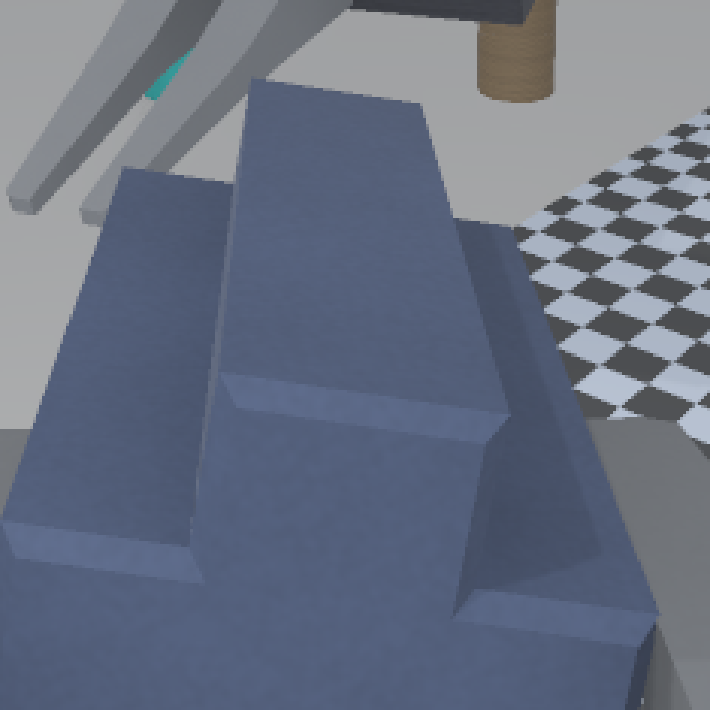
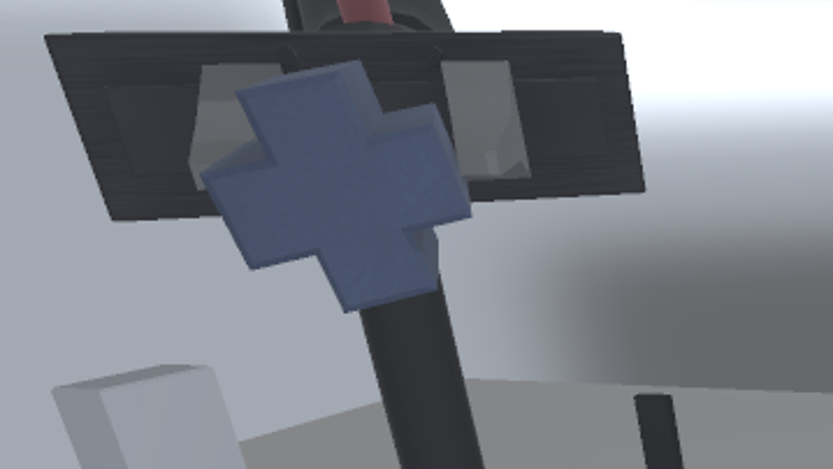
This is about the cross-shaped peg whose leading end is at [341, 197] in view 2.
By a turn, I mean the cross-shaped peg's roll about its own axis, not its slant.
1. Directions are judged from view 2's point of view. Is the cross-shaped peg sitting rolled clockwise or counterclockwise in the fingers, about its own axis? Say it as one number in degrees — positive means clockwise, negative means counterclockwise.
-10.1
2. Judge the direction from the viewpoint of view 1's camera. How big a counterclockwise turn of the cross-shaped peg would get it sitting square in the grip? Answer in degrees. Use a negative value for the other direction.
+10.1
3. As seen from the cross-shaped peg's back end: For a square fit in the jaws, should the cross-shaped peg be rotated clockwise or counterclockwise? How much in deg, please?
10.1 deg counterclockwise
